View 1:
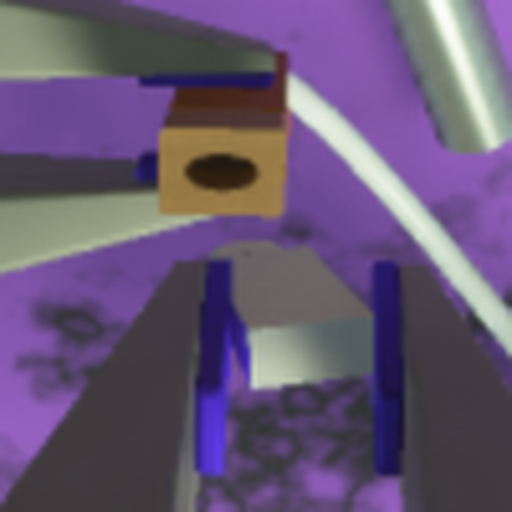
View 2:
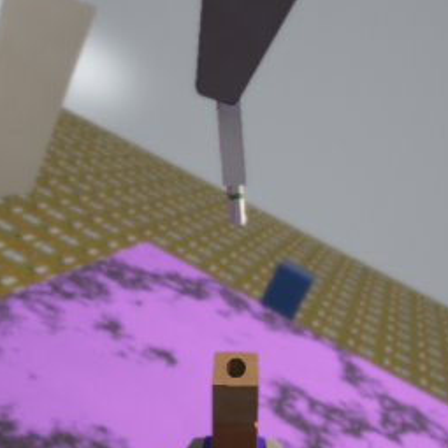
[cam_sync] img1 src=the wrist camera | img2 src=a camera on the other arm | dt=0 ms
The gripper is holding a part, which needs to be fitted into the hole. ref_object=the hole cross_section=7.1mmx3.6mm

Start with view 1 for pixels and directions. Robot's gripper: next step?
Tilt the part's tail end 10 degrees left and 7 degrees to the far side, pivoting on its tip. Twist it 4 degrees clockwise, as seen from its tail end. Move the part 3.1 mm left and 0.6 mm to the far side. Then guide it straight in.
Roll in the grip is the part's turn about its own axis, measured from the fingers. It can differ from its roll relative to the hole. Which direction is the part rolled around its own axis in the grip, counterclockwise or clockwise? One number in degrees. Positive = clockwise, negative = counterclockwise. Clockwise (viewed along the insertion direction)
-5
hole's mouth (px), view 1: x=221, y=172
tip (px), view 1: x=245, y=256
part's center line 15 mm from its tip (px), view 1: x=277, y=300
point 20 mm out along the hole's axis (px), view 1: x=209, y=235
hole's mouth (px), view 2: x=235, y=367
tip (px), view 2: x=237, y=223
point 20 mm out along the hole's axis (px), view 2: x=237, y=263
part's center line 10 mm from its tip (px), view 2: x=232, y=164
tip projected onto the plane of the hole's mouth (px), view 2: x=234, y=358
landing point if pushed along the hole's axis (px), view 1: x=255, y=171
